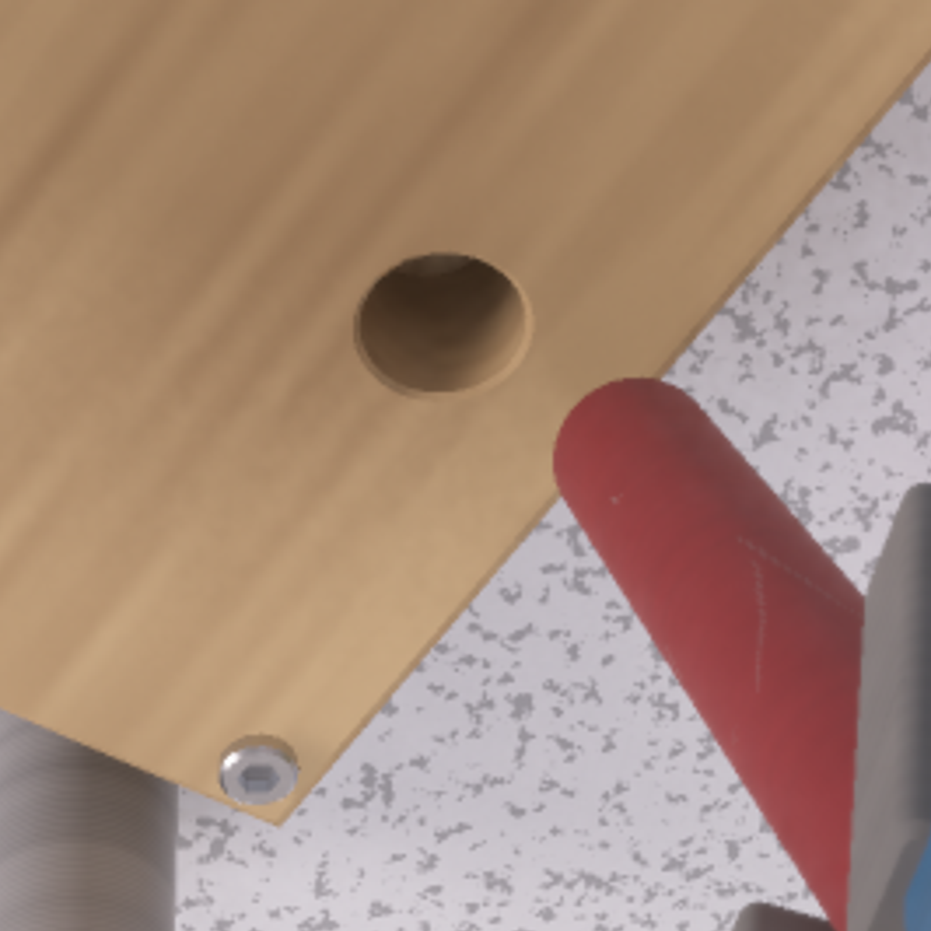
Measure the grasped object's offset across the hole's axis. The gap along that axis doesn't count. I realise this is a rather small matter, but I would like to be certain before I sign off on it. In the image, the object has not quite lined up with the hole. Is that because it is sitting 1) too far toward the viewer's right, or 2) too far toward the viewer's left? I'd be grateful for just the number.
1

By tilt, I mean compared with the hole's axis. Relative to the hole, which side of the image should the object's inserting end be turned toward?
Right

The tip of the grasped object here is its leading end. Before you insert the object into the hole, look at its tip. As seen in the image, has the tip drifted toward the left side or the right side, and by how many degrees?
The left side, 7 degrees

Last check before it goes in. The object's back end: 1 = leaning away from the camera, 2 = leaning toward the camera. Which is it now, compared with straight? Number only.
2

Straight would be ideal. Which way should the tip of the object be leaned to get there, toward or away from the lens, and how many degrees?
Toward the lens, 18°

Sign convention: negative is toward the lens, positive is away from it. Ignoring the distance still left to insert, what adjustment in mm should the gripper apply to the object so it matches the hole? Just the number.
-4.7

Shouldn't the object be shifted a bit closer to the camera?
Yes

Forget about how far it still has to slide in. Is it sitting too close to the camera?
No
